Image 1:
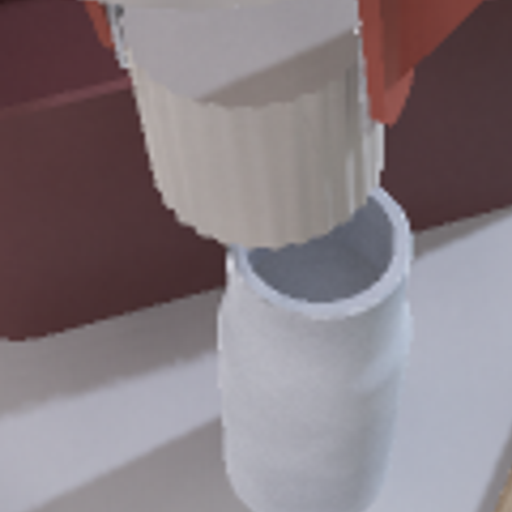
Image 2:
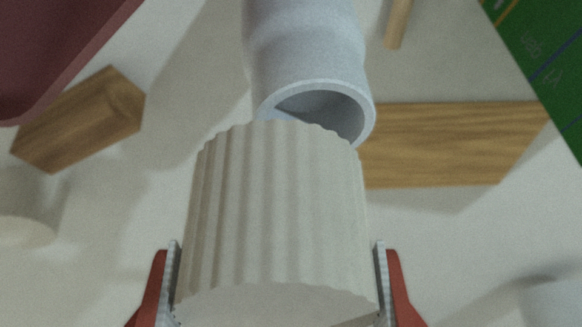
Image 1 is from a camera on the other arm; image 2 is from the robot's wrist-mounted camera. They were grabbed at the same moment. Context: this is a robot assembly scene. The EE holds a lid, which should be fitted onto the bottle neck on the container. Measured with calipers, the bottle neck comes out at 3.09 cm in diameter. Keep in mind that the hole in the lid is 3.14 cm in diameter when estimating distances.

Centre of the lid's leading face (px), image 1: (268, 155)
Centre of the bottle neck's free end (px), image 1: (319, 238)
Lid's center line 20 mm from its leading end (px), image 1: (258, 67)
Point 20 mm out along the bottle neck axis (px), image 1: (323, 162)
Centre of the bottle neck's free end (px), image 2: (314, 127)
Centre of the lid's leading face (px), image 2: (278, 173)
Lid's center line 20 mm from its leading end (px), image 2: (277, 257)
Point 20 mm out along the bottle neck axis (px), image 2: (324, 194)
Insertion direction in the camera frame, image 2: [-0.08, -0.79, 0.60]
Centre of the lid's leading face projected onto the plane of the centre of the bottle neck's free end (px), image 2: (274, 124)
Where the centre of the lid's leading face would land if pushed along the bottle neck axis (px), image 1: (268, 211)
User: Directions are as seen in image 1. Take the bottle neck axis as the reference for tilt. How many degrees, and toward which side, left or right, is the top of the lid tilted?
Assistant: 4 degrees, left
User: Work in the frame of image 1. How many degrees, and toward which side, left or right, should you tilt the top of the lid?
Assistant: 4 degrees, right
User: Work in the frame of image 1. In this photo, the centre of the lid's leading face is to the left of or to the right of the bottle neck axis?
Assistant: Left
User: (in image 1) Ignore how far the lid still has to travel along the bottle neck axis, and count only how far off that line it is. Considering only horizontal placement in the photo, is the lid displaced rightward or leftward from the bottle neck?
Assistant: It's displaced leftward.
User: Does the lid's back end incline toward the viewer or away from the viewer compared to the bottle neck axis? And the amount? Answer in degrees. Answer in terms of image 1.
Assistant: 0°
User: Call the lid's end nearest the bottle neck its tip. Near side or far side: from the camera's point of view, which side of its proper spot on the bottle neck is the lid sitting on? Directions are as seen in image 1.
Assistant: Far side
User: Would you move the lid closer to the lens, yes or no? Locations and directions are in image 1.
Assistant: Yes
